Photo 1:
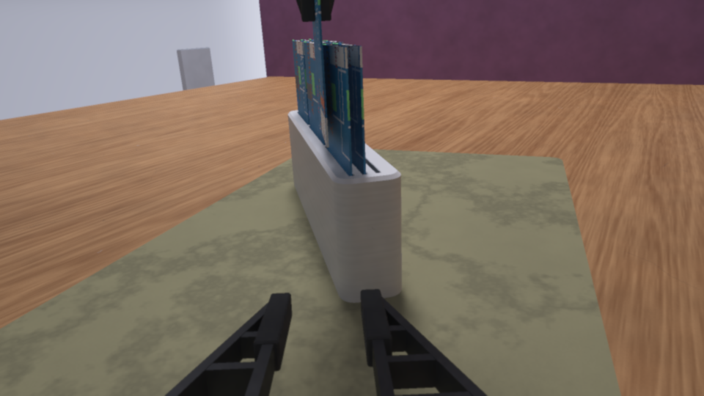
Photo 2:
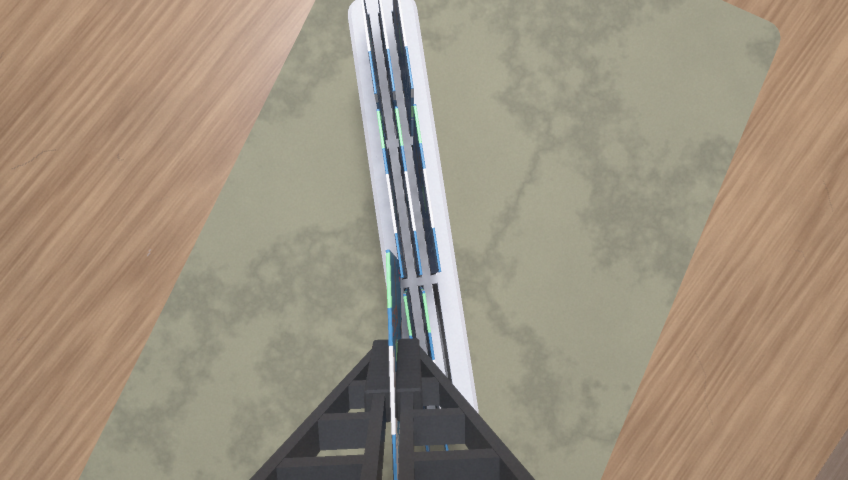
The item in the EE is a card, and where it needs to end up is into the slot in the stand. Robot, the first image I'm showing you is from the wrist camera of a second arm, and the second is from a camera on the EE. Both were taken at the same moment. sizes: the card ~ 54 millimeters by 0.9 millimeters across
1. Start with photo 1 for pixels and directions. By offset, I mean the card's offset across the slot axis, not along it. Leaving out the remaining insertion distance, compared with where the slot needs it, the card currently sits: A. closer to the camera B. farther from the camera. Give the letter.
B
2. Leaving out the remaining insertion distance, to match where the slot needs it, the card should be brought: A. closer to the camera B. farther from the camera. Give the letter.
A
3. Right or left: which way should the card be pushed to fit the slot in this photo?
It should be pushed to the right.
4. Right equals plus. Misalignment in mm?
-18.2 mm
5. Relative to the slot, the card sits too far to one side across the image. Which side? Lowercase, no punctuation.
left
